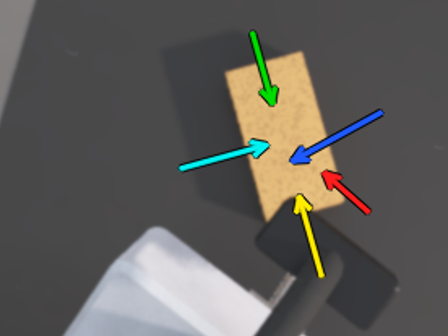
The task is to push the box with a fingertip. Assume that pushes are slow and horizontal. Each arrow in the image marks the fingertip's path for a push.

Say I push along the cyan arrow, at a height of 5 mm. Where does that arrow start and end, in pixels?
From (181, 168) to (266, 145)

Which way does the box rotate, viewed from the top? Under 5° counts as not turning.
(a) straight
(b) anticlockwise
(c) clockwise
a
